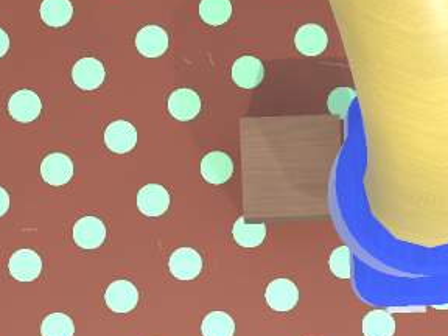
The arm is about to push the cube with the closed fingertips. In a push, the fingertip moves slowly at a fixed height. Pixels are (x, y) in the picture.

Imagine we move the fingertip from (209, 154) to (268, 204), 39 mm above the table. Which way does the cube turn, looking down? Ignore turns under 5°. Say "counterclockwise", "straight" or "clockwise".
counterclockwise
